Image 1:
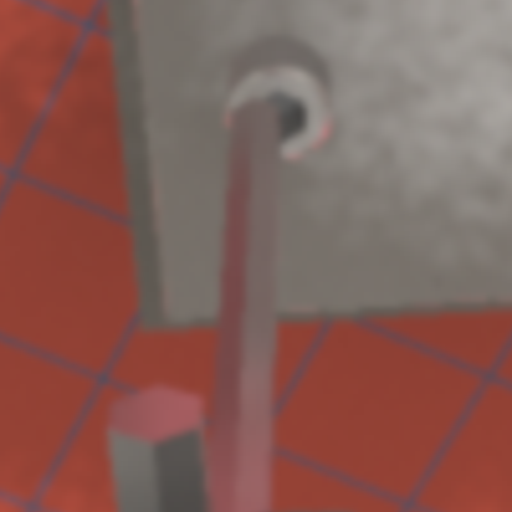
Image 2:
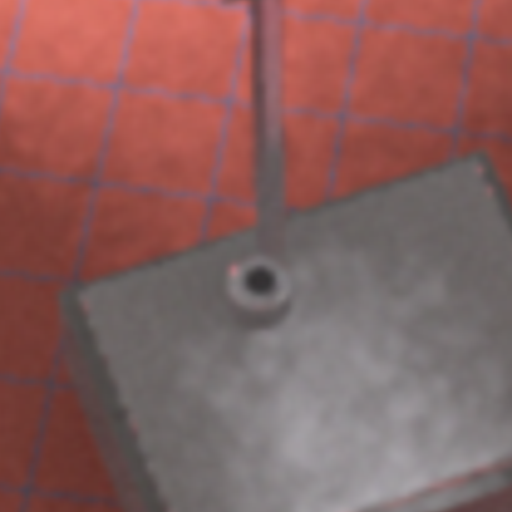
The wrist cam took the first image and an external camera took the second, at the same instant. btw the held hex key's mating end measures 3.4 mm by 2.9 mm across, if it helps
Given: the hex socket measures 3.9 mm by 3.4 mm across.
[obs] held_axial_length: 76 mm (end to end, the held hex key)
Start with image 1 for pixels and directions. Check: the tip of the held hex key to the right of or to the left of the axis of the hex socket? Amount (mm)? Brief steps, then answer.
Leading end at (256, 119), hex socket at (279, 117)
Gap along the axis ≈ 4.0 mm
Pushed straight in, it lands at (256, 90)
Its miss has a component of 23.3 px to the left
Scale that way ≈ 15.9 px/mm
Offset = 23.3 / 15.9 = 1.5 mm
Answer: left, 1.5 mm
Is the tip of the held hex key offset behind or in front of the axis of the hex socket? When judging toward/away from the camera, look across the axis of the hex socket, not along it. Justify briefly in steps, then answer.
Image 1: leading end at (256, 119), hex socket at (279, 117)
Image 2: leading end at (271, 245), hex socket at (259, 280)
Let g be the gap along the axis, d the offset away from image 1's camera, and s the offset to the right in image 1
s ≈ -1.5 mm
In image 1 it looks 0.1 mm out along the axis: 0.45 g + 0.9 d + 0.01 s = 0.1
In image 2 it looks 3.7 mm out along the axis: 0.51 g - 0.24 d - 0.83 s = 3.7
Solving: g = 3.9 mm, d = -1.8 mm
Answer: in front
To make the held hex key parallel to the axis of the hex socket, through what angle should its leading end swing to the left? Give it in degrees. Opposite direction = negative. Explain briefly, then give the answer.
Leading end at (256, 119)
30 mm back along its center line: (245, 376)
If it were straight, that would be at (257, 379)
The difference has a component of 11.9 px to the left
At about 19.39 px/mm, that's 11.9 / 19.39 = 0.6 mm
Its rear end leans asin(0.6 / 30) = 1° that way, so its leading end points to the right
Answer: 1
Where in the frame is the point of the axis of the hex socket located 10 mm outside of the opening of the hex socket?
(281, 191)
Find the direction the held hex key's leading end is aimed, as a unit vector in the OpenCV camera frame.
[0.00, -0.49, 0.87]
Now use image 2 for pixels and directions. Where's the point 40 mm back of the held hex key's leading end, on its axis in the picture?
(266, 27)
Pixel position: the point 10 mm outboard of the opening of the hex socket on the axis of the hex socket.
(257, 231)
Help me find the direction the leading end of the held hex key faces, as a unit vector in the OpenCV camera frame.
[-0.01, 0.59, 0.80]
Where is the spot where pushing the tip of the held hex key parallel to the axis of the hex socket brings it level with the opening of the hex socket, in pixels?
(271, 264)
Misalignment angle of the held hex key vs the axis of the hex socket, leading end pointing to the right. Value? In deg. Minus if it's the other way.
0
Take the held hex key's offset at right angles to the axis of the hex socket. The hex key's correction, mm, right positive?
-1.4 mm
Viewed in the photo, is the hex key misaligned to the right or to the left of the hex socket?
Right
